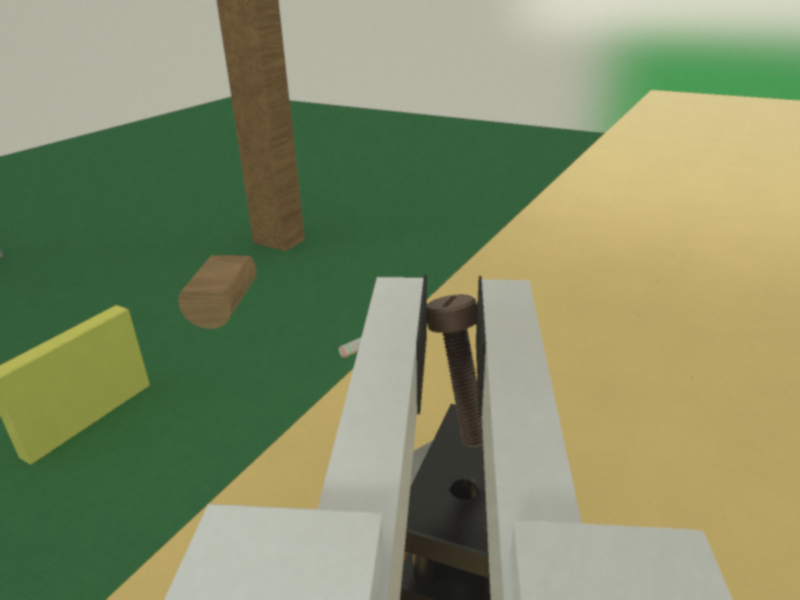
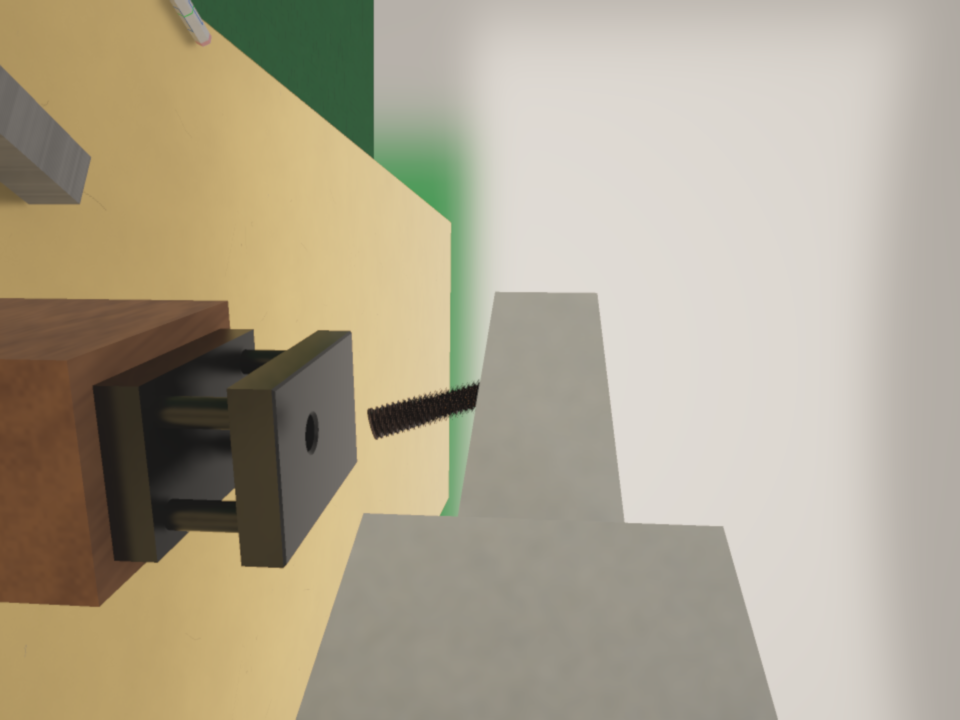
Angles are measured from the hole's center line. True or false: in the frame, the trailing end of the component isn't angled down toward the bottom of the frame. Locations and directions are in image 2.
True
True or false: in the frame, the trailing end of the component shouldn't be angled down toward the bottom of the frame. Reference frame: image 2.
False
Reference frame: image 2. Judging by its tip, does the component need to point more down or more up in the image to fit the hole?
up
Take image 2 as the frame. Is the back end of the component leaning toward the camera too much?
No
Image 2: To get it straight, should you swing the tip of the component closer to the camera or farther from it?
farther
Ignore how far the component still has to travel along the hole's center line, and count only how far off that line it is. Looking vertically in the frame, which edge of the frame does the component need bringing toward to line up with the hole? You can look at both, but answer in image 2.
The bottom edge
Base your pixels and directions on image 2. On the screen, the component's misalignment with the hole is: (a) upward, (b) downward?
(a) upward
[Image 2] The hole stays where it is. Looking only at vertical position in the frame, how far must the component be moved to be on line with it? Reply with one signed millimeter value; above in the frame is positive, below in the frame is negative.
-1.7 mm
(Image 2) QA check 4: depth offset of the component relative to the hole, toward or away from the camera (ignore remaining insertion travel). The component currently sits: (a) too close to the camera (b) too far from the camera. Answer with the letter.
b
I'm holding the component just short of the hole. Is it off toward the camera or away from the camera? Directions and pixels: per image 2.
It's off away from the camera.
